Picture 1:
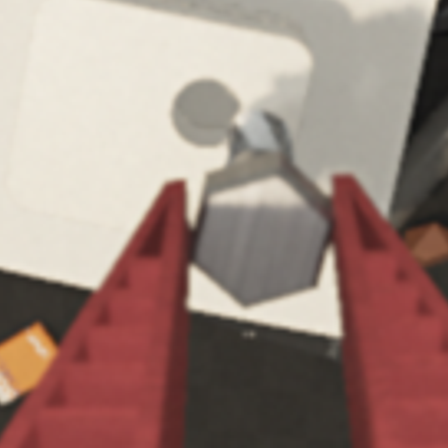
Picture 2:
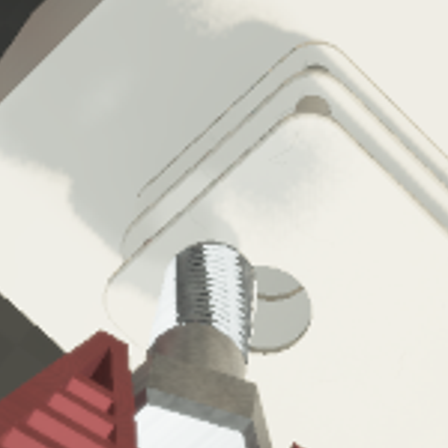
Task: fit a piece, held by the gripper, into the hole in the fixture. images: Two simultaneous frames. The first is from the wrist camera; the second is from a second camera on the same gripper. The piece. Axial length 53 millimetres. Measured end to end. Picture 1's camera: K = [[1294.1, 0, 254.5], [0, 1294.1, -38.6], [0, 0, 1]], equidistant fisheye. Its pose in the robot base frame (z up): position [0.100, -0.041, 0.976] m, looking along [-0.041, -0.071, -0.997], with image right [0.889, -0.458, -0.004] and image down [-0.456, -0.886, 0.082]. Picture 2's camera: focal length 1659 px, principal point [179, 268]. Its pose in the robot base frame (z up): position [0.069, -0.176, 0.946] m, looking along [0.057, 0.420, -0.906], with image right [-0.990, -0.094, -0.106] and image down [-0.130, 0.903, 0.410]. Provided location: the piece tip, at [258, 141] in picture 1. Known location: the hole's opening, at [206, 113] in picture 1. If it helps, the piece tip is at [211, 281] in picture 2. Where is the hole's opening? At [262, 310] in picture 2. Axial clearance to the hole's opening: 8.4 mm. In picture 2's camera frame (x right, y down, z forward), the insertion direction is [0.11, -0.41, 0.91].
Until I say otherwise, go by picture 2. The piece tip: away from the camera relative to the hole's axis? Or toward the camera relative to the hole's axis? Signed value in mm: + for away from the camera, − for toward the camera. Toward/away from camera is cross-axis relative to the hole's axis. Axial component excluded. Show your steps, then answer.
Tip at [211, 281], hole at [262, 310]
Gap along the axis ≈ 8.4 mm
Pushed straight in, it lands at [217, 255]
Its miss has a component of 46.8 px toward the camera
Scale that way ≈ 6.78 px/mm
Offset = 46.8 / 6.78 = 6.9 mm
So: -6.9

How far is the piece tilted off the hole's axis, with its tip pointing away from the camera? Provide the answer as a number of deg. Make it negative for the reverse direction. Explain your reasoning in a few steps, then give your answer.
If it were straight, the piece would be seen about 25° from end-on
It's seen about 23° from end-on
Its tail end leans 25 - 23 = 2° toward the camera, so its tip points away from the camera
So: 2
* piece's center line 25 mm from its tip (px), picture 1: [259, 182]
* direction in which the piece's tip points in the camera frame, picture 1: [0.00, -0.12, 0.99]
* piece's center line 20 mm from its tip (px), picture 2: [199, 347]
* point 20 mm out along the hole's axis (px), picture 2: [252, 381]
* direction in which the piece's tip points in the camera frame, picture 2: [0.09, -0.38, 0.92]
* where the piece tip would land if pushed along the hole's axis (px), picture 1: [258, 131]

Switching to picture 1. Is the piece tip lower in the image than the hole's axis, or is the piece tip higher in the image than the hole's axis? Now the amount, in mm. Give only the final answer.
lower, 3.3 mm

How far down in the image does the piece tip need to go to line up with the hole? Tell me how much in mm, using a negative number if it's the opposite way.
-3.3

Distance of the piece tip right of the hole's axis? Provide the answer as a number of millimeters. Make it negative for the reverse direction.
9.5

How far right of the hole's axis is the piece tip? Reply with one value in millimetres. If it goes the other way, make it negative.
9.5

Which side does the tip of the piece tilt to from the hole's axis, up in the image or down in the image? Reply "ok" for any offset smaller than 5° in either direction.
ok

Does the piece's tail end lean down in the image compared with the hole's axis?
yes
